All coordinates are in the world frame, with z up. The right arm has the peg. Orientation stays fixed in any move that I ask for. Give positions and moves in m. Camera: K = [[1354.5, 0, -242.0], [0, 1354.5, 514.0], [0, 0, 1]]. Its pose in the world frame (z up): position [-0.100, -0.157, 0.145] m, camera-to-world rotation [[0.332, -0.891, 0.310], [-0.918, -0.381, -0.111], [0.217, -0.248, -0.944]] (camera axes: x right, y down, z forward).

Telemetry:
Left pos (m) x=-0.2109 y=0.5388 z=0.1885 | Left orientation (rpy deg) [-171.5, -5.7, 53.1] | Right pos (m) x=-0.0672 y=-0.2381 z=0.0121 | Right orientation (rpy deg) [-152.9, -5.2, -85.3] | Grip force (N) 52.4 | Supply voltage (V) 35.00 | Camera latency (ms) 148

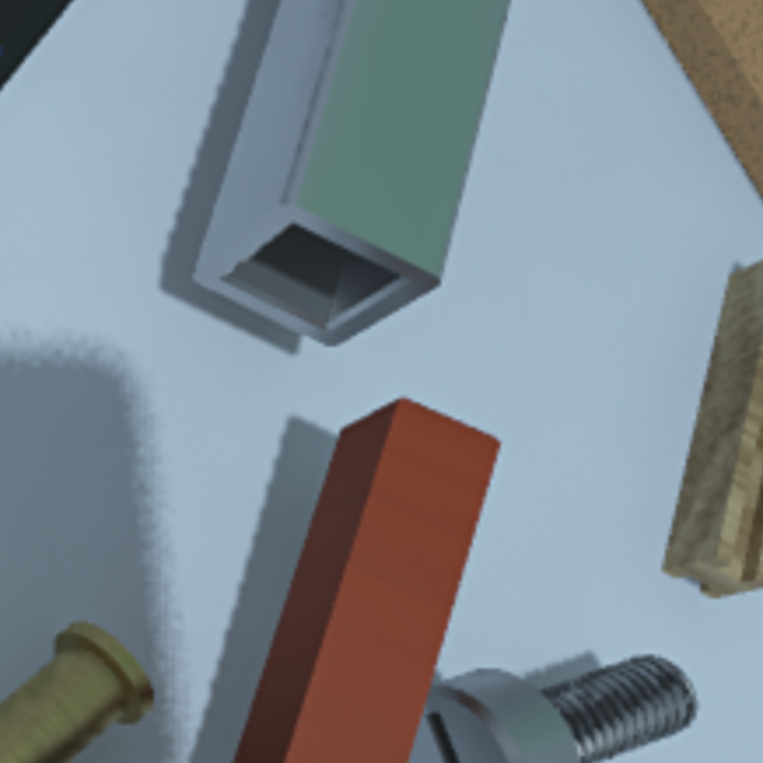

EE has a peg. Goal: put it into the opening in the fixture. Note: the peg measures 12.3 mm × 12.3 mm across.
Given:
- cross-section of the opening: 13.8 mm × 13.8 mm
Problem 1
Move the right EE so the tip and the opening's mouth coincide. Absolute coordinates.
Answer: x=-0.0556 y=-0.2206 z=0.0128
